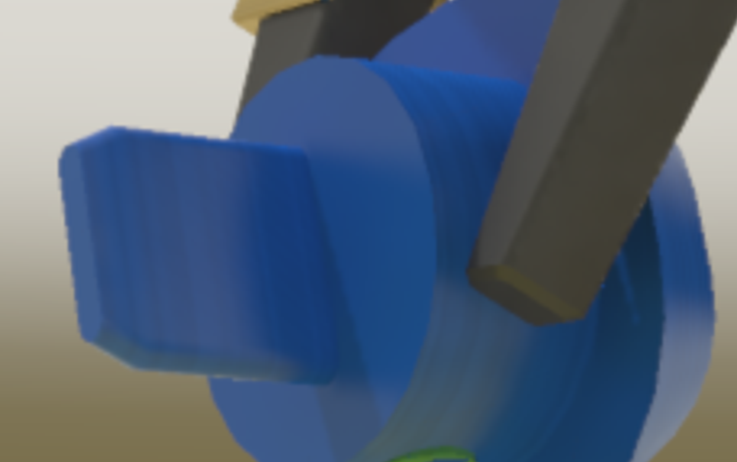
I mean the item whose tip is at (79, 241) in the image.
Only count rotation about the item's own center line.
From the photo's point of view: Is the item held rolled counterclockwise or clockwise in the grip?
counterclockwise

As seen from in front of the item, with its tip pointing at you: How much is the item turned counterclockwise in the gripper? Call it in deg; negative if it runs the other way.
15

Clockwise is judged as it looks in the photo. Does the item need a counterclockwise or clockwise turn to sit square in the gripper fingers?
clockwise

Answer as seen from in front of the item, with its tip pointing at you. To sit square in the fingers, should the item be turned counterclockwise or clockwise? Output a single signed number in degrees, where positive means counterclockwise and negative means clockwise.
-15
